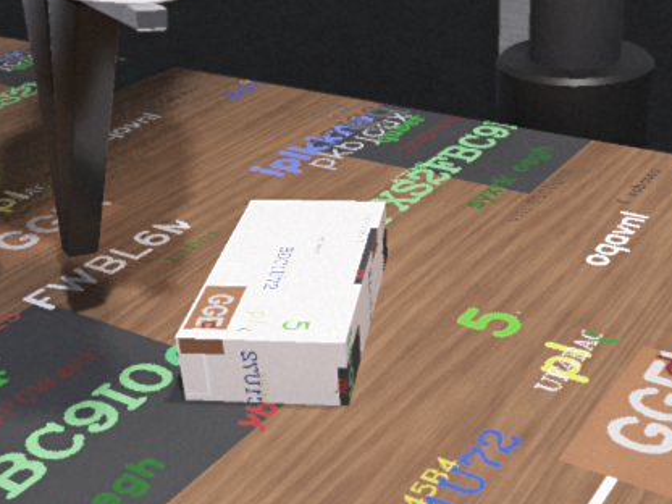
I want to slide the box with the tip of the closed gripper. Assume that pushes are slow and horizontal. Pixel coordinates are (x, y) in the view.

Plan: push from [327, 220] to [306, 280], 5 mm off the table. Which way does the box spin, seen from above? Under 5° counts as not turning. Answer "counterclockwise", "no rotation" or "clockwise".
no rotation
